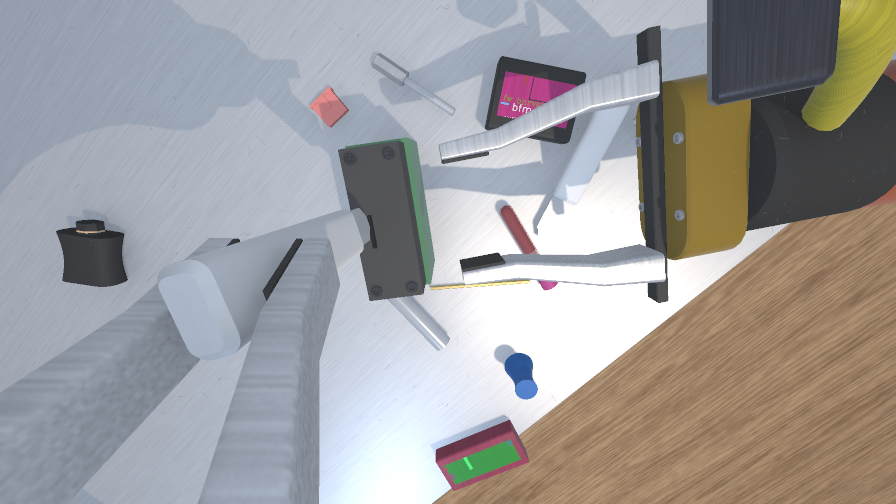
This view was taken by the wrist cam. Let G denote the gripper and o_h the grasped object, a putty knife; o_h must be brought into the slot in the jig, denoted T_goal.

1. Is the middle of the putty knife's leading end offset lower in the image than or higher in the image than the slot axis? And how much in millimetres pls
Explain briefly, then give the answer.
Tip at (367, 222), slot at (372, 232)
Gap along the axis ≈ 3.2 mm
Pushed straight in, it lands at (369, 221)
Its miss has a component of 10.9 px up in the image
Scale that way ≈ 1.84 px/mm
Offset = 10.9 / 1.84 = 5.9 mm
Answer: Higher, 5.9 mm
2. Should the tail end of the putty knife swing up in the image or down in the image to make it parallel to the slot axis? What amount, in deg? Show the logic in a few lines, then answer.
Tip at (367, 222)
50 mm back along its center line: (332, 240)
If it were straight, that would be at (338, 244)
The difference has a component of 3.6 px up in the image
At about 2.52 px/mm, that's 3.6 / 2.52 = 1.4 mm
Its tail end leans asin(1.4 / 50) = 2° that way, so its tip points down in the image
Answer: Down, 2°
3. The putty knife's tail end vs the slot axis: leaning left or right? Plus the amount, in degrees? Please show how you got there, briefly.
Tip at (367, 222)
50 mm back along its center line: (332, 240)
If it were straight, that would be at (338, 244)
The difference has a component of 5.1 px left
At about 2.57 px/mm, that's 5.1 / 2.57 = 2.0 mm
Its tail end leans asin(2.0 / 50) = 2° that way, so its tip points right
Answer: Left, 2°
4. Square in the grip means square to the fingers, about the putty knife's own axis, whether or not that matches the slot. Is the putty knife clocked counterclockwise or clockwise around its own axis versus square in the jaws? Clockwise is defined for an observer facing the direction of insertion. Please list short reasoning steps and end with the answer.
Across its tip, its midline runs from (365, 216) to (369, 228)
Square in the fingers, that would run from (367, 215) to (367, 228)
So it's rolled about 16° counterclockwise
Answer: Counterclockwise
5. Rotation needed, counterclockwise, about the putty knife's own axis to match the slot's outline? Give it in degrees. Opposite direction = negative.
-8
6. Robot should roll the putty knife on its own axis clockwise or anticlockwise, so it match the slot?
clockwise
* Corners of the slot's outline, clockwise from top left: (366, 215), (371, 214), (377, 248), (372, 248)
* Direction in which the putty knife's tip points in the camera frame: [0.05, -0.23, 0.97]
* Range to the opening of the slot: 19.4 cm
